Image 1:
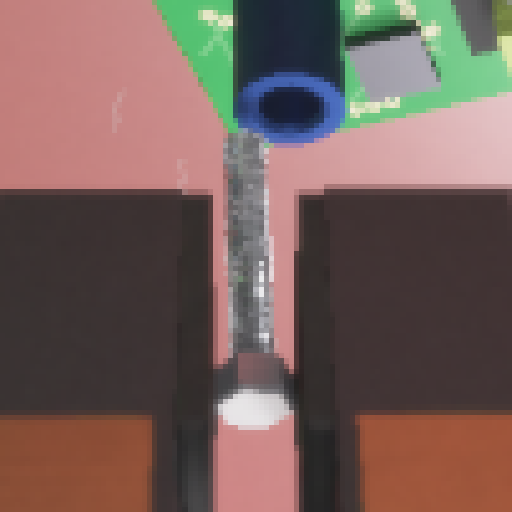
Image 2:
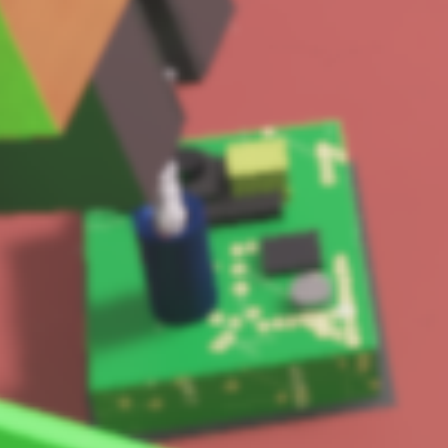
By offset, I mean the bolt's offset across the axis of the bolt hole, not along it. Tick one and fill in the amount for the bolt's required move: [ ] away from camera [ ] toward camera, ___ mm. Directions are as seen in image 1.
Toward camera, 1.2 mm

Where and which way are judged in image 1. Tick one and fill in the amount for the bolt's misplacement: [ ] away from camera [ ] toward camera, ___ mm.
Away from camera, 1.2 mm

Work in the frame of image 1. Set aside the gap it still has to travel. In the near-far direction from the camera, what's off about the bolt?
It's too far from the camera.

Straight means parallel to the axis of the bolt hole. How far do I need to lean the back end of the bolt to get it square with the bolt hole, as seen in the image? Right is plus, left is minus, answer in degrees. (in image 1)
-2°

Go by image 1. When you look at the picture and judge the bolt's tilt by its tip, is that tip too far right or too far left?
The tip is too far left.

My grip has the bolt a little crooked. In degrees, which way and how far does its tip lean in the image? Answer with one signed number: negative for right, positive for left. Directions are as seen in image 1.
2°

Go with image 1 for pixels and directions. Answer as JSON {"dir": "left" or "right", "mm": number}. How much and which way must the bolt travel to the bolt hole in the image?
{"dir": "right", "mm": 3.2}

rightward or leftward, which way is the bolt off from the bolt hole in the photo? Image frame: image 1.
leftward
